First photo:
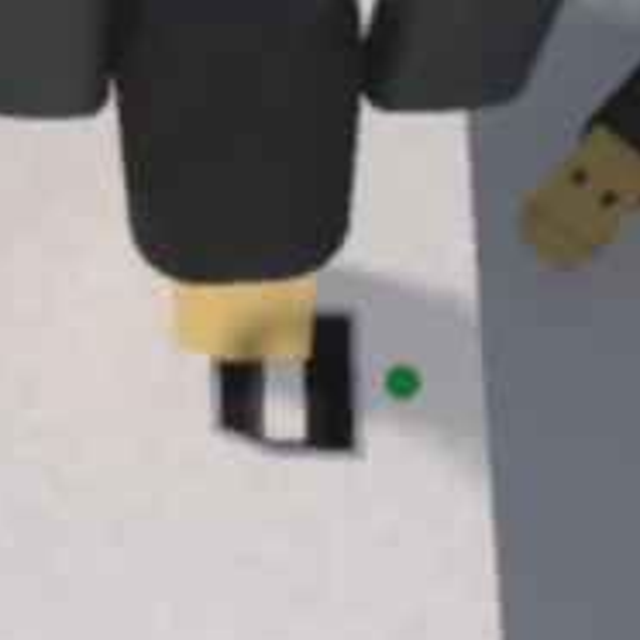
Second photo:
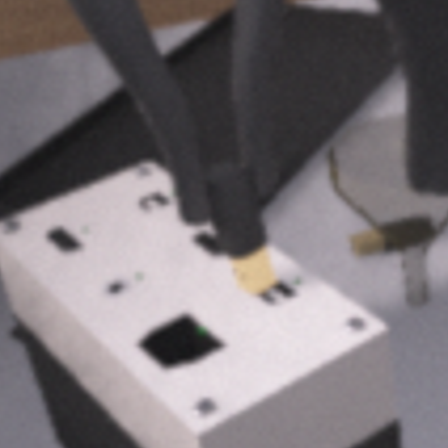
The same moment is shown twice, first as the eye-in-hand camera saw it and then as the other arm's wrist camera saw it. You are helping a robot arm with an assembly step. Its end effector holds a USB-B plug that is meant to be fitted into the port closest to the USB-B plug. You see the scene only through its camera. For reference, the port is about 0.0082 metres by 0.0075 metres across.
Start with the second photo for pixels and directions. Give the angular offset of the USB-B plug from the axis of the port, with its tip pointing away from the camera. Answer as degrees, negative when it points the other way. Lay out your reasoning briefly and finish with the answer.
If it were straight, the USB-B plug would be seen about 55° from end-on
It's seen about 54° from end-on
Its top leans 55 - 54 = 1° towards the camera, so its tip points away from the camera
Answer: 1

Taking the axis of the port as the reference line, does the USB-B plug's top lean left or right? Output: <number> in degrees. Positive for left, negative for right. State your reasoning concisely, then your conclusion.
Tip at [256, 284]
30 mm back along its center line: [225, 185]
If it were straight, that would be at [237, 181]
The difference has a component of 13.1 px left
At about 4.34 px/mm, that's 13.1 / 4.34 = 3.0 mm
Its top leans asin(3.0 / 30) = 6° that way, so its tip points right
Answer: 6

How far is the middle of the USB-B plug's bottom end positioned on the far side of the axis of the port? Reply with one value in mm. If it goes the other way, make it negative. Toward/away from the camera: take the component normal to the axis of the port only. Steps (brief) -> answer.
The second photo: tip at [256, 284], port at [276, 293]
The first photo: tip at [238, 297], port at [285, 380]
Let g be the gap along the axis, d the offset away from the second photo's camera, and s the offset to the right in the second photo
s ≈ -4.4 mm
In the second photo it looks 3.0 mm out along the axis: 0.81 g + 0.58 d + 0.01 s = 3.0
In the first photo it looks 3.7 mm out along the axis: 0.39 g + 0.91 d - 0.18 s = 3.7
Solving: g = 2.1 mm, d = 2.3 mm
Answer: 2.3

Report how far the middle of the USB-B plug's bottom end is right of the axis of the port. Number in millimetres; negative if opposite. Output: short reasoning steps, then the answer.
Tip at [256, 284], port at [276, 293]
Gap along the axis ≈ 2.1 mm
Pushed straight in, it lands at [257, 291]
Its miss has a component of 17.8 px left
Scale that way ≈ 4.05 px/mm
Offset = 17.8 / 4.05 = 4.4 mm
Answer: -4.4
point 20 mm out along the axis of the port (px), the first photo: [332, 227]
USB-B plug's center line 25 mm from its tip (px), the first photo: [236, 64]
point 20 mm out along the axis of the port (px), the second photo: [264, 226]
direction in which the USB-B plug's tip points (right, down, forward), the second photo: [0.15, 0.79, 0.59]
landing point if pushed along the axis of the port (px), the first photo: [235, 312]
